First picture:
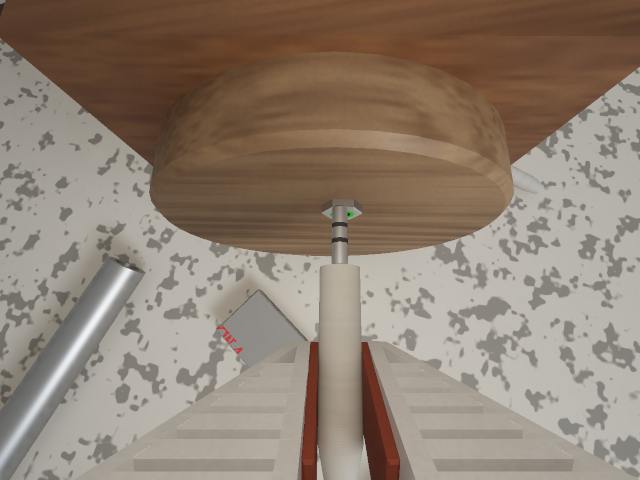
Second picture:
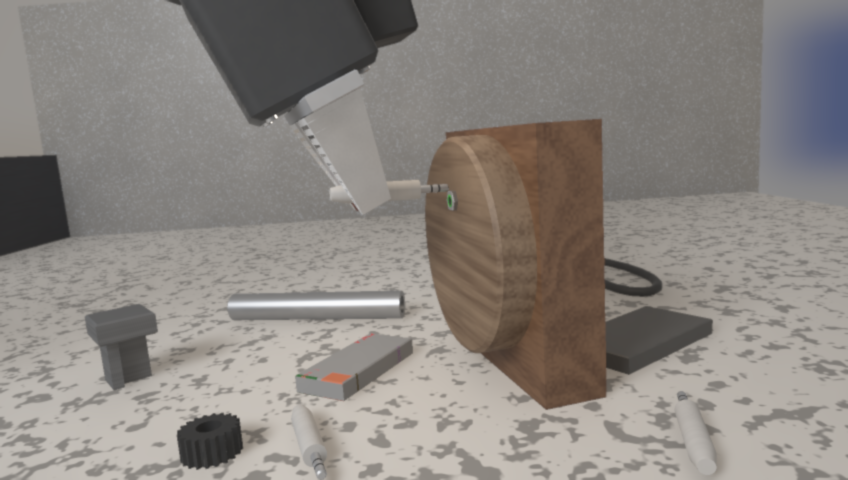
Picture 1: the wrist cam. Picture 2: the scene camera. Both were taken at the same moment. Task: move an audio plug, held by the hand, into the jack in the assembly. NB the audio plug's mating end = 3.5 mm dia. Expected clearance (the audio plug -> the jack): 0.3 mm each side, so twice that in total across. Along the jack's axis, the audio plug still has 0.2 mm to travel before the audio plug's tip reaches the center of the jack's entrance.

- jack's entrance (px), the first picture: (342, 214)
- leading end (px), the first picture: (339, 206)
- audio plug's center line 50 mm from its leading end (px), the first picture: (340, 462)
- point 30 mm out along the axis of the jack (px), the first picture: (343, 341)
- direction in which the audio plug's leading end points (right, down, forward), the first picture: [0.01, -0.97, 0.26]
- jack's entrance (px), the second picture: (449, 200)
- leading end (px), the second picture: (448, 187)
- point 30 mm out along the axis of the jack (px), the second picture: (386, 207)
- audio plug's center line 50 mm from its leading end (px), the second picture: (338, 194)
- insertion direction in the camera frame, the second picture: [0.96, -0.11, 0.27]
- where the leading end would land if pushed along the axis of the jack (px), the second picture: (448, 187)
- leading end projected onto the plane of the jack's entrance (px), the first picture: (339, 206)

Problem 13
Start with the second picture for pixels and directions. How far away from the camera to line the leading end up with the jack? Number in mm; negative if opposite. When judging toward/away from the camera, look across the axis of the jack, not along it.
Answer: -0.4

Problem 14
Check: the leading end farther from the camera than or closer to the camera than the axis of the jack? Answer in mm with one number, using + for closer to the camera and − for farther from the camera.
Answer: -0.4
